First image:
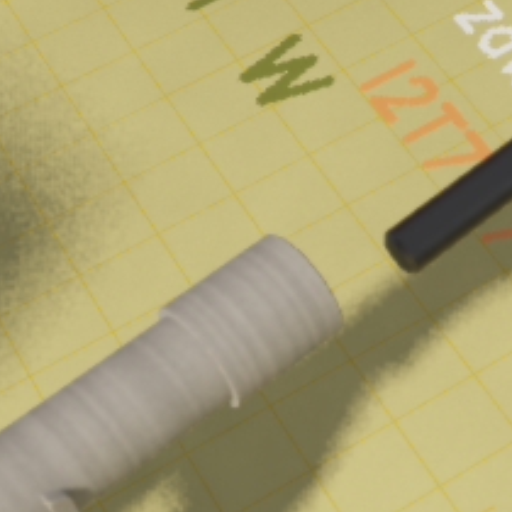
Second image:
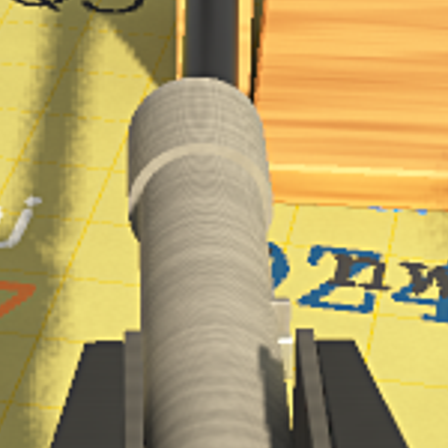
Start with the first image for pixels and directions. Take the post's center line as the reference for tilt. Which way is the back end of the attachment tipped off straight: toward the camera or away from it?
The back end is tipped toward the camera.
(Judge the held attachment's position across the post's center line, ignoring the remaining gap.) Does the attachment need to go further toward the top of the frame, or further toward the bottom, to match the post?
Further toward the bottom
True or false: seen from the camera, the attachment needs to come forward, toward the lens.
False
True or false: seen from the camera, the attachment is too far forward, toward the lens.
True
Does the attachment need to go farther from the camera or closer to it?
Farther from the camera, by 3.0 mm.
